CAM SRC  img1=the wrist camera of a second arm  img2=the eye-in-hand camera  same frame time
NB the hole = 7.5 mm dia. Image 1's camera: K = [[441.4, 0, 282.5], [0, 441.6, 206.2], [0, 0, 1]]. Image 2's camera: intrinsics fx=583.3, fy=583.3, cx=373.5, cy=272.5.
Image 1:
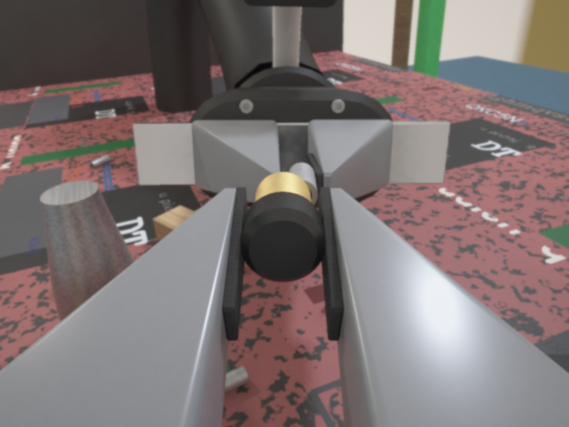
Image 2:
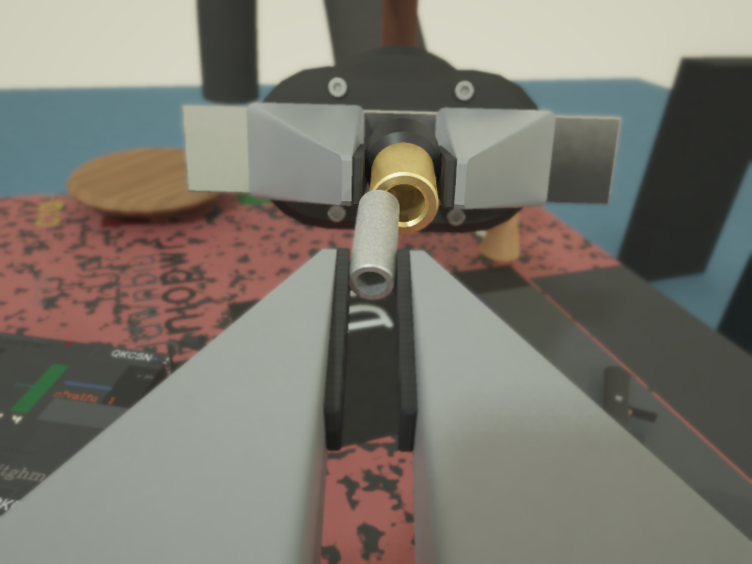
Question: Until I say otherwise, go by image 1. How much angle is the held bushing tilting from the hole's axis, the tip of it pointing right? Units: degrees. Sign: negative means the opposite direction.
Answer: -2

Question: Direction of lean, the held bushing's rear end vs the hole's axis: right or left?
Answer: right

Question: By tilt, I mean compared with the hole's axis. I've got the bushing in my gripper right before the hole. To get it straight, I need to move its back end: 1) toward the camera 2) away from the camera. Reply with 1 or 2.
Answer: 1

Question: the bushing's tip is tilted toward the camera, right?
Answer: yes

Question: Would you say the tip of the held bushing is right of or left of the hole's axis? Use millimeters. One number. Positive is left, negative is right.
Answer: -4

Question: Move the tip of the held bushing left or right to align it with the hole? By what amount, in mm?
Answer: left, 4 mm

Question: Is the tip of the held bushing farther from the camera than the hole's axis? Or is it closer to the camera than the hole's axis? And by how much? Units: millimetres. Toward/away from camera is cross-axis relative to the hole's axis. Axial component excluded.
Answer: 0 mm
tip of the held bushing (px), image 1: [301, 195]
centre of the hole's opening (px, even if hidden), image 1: [283, 197]
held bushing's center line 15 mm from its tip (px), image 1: [301, 179]
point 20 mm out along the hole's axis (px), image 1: [283, 167]
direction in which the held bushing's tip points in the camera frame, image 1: [-0.03, 0.30, -0.95]
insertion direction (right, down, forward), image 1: [0.00, 0.41, -0.91]
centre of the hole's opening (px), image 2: [403, 205]
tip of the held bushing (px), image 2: [379, 207]
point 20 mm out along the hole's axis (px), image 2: [405, 269]
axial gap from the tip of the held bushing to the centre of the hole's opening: 1 mm
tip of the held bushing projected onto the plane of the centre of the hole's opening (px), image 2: [379, 204]
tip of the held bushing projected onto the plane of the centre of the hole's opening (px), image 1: [302, 197]

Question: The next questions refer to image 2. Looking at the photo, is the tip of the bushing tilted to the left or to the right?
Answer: To the right.
